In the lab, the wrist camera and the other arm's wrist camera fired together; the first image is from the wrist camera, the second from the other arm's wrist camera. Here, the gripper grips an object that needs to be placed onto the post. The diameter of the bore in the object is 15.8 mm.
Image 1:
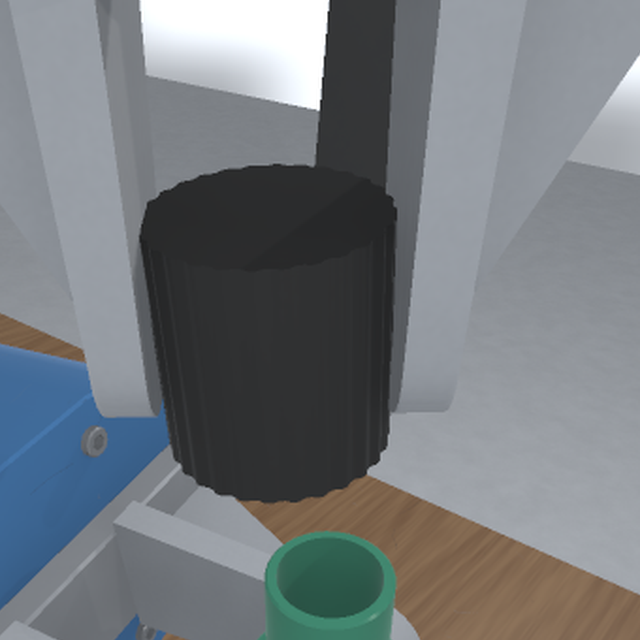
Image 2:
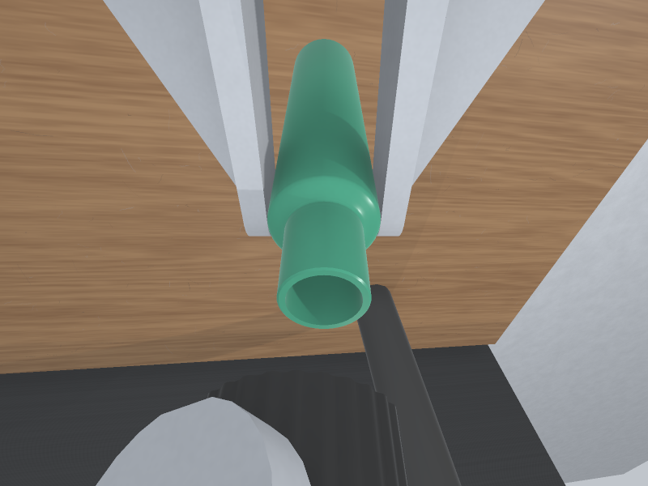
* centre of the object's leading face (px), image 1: (279, 430)
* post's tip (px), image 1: (330, 575)
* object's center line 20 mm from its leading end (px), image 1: (267, 245)
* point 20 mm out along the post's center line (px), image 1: (335, 439)
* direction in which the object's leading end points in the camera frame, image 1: [0.06, 0.80, 0.60]
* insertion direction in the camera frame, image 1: [0.02, 0.78, 0.62]
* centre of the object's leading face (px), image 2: (298, 426)
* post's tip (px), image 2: (324, 301)
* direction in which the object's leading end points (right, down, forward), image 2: [0.00, -0.64, 0.77]
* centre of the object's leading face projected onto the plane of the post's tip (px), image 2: (305, 280)
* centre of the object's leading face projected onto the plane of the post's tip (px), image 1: (280, 576)
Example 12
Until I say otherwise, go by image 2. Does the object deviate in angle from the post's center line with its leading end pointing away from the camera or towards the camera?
away
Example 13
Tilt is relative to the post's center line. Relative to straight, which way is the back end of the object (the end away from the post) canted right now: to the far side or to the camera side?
Camera side
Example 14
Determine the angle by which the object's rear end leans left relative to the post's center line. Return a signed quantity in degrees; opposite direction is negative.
0
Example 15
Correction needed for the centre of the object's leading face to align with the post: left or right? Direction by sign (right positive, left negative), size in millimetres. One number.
3
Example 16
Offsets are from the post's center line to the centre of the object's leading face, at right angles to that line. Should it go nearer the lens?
No
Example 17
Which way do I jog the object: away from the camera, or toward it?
away
